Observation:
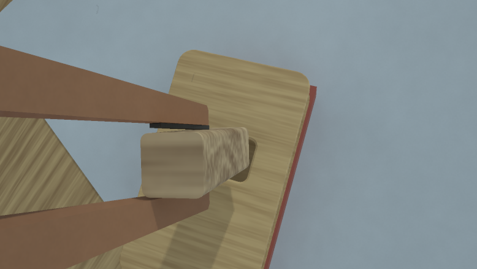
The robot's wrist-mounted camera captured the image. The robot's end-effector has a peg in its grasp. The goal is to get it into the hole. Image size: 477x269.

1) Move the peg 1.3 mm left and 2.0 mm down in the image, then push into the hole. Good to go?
No. Swing the peg's rear end 2 deg right and 11 deg up in the image, pivoting on its tip. Turn it 15 deg clockwise, as seen from its rear end. Then make that move, and guide it straight in.
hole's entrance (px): (230, 156)
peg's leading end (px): (228, 147)
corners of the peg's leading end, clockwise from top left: (208, 127), (248, 127), (249, 168), (209, 168)
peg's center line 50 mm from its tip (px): (193, 158)
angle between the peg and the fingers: 18 deg
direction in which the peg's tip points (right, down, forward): [0.27, -0.05, 0.96]
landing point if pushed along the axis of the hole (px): (233, 151)
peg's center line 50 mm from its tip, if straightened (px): (199, 126)
